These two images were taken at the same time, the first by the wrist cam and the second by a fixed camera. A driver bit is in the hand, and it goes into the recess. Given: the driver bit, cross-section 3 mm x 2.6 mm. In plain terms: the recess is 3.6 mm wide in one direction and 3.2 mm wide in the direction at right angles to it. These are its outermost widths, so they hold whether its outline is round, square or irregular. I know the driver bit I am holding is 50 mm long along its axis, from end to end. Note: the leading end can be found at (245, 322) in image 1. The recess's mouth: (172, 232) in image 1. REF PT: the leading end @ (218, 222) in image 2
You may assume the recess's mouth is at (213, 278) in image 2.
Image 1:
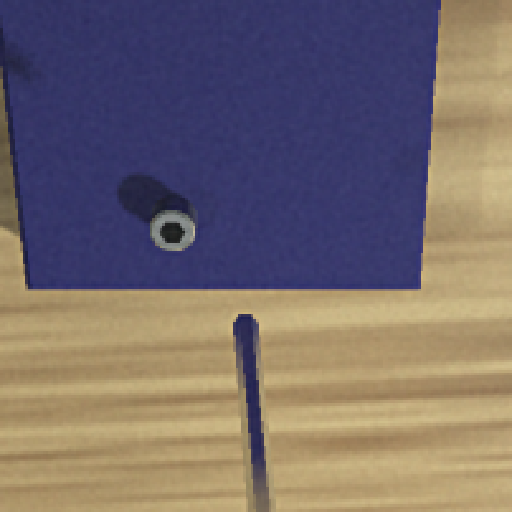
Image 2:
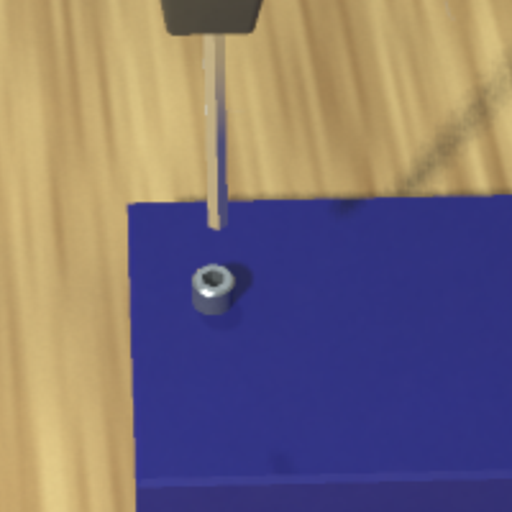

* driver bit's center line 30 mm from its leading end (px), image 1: (259, 483)
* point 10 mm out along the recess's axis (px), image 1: (167, 270)
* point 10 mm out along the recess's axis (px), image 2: (214, 230)
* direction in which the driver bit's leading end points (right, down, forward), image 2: [0.04, 0.56, 0.83]
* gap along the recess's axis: 22.0 mm
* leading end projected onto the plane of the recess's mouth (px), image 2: (214, 329)
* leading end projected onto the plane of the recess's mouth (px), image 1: (247, 234)

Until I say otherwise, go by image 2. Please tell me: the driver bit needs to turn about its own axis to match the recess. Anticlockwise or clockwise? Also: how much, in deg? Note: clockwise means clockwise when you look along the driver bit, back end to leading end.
Hard to tell from this view: somewhere between 23° clockwise and 7° anticlockwise. I'd look again from closer, or from another side.

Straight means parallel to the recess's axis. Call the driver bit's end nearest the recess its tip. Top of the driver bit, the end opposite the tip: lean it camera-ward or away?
Away

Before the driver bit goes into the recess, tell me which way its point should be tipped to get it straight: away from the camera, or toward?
Toward

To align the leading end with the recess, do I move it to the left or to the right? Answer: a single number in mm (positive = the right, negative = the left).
-0.4

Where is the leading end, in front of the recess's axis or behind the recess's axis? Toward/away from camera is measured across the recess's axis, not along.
in front
